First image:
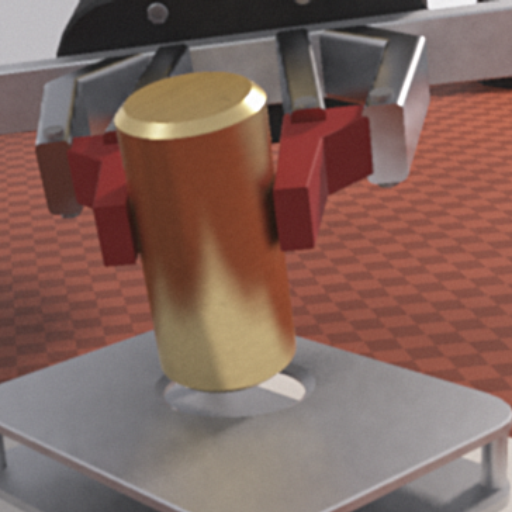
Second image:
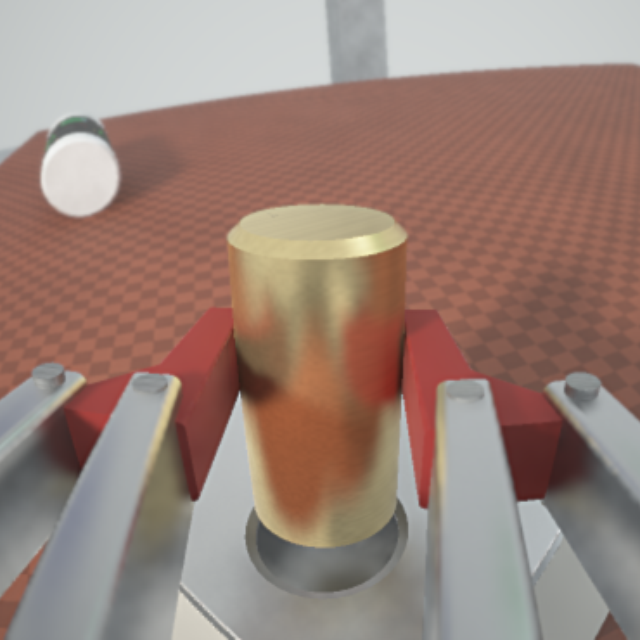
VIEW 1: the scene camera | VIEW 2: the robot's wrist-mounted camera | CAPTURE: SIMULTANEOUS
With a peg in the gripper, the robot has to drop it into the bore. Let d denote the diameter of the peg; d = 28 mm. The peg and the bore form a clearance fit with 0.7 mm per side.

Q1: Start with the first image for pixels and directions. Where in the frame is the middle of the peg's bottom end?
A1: (228, 360)
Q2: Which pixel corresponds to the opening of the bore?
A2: (233, 384)
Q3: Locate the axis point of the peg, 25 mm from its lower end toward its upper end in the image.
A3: (212, 253)
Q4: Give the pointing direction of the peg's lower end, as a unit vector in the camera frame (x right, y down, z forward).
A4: [0.20, 0.83, 0.52]
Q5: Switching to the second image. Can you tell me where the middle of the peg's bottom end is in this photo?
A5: (325, 503)
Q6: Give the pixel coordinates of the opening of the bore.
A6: (325, 528)
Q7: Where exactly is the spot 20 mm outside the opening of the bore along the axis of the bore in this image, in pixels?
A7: (314, 470)
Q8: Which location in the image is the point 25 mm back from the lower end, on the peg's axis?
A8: (321, 401)
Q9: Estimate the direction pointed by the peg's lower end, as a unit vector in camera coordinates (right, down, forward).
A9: [0.00, 0.98, 0.21]
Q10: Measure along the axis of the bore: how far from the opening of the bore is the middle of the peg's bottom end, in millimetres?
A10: 6 mm
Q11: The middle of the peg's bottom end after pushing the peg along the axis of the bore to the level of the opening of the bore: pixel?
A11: (328, 520)
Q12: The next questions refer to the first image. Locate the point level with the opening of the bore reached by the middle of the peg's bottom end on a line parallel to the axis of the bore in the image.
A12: (230, 388)
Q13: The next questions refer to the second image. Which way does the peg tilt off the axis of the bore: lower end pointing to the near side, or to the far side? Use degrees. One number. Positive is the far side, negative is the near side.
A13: -10
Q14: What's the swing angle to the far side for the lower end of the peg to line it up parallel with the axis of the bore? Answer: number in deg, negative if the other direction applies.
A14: 10
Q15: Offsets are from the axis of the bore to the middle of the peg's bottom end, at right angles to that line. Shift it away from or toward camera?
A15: Toward
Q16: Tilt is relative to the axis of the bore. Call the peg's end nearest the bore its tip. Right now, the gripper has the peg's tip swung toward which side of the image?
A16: Left
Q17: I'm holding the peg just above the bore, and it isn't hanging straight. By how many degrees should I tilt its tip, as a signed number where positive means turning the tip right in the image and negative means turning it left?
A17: 6°
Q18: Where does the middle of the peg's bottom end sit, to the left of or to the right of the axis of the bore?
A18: right
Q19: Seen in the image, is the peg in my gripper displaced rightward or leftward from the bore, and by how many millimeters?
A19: Rightward, 1 mm
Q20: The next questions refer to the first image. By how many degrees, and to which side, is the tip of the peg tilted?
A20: 5° to the right
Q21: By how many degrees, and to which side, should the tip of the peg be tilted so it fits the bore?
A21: 5° to the left
